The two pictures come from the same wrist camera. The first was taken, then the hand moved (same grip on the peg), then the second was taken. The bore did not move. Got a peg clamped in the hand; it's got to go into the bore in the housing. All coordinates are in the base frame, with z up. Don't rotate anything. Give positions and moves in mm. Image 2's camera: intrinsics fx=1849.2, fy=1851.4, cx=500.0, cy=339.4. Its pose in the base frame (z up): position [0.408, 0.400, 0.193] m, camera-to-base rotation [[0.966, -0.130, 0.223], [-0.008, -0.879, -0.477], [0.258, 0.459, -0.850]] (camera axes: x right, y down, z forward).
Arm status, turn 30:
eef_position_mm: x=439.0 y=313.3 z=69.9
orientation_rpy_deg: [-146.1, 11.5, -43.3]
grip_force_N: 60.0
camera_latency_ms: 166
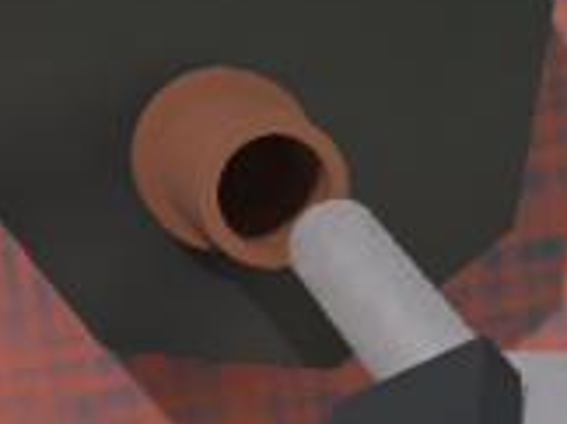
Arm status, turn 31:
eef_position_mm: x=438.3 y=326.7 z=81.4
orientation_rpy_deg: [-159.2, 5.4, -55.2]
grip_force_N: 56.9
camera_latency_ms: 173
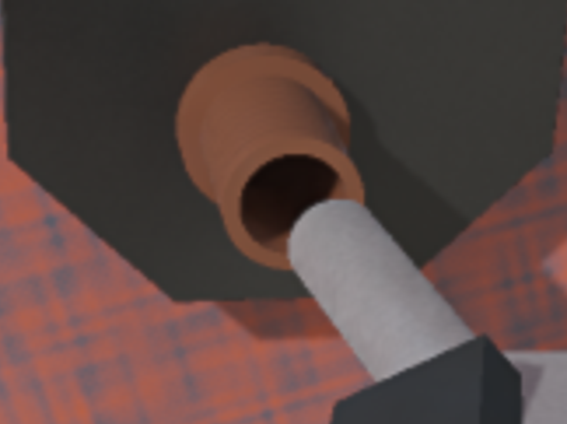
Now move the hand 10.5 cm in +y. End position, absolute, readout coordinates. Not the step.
x=438.3 y=431.7 z=81.4
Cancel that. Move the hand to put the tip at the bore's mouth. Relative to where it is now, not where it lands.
x=-1.7 y=-1.3 z=-12.0
